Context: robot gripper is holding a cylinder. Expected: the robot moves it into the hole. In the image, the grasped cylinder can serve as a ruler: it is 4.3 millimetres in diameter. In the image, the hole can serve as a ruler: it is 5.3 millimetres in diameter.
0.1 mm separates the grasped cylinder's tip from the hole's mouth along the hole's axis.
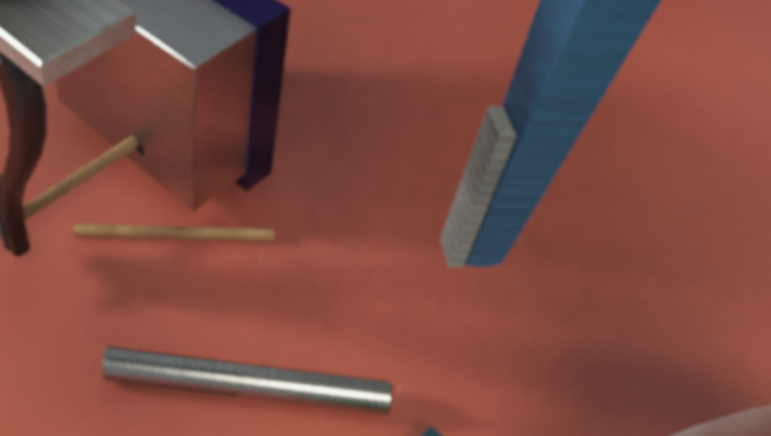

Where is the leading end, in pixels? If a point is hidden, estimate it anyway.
x=133, y=141
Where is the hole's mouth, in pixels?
x=140, y=150
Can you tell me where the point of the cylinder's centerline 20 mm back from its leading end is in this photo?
x=89, y=170
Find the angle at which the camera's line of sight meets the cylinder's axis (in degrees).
65
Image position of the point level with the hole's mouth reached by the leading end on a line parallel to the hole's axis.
x=134, y=141
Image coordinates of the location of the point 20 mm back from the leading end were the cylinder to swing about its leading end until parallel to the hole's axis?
x=89, y=170
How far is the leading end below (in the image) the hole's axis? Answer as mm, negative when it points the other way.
-3.8
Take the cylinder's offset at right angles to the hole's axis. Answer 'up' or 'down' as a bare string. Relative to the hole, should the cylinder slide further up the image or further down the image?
down
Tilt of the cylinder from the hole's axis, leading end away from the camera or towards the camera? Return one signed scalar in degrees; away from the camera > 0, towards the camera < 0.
0
